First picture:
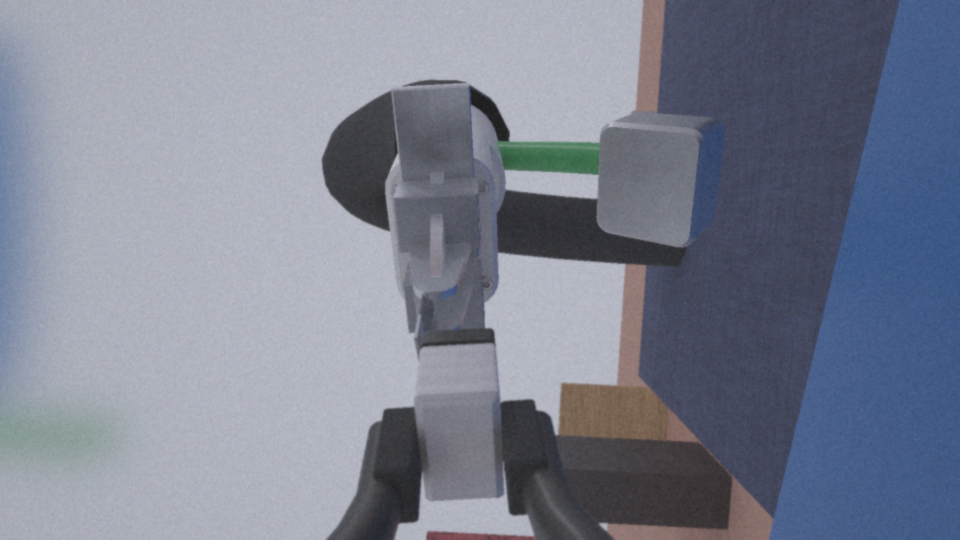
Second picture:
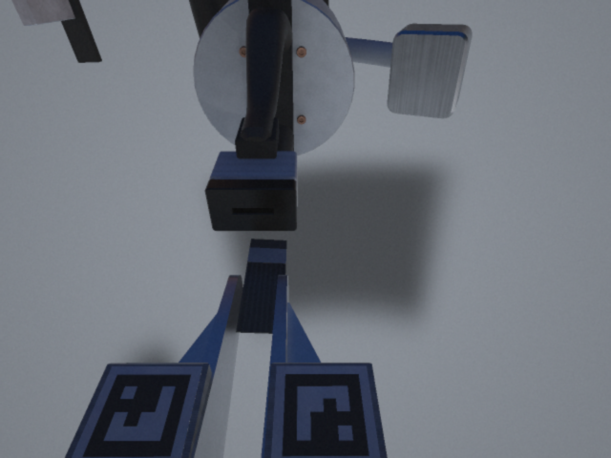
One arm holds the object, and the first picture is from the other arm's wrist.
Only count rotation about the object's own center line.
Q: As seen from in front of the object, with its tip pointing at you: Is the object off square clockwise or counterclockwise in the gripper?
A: counterclockwise
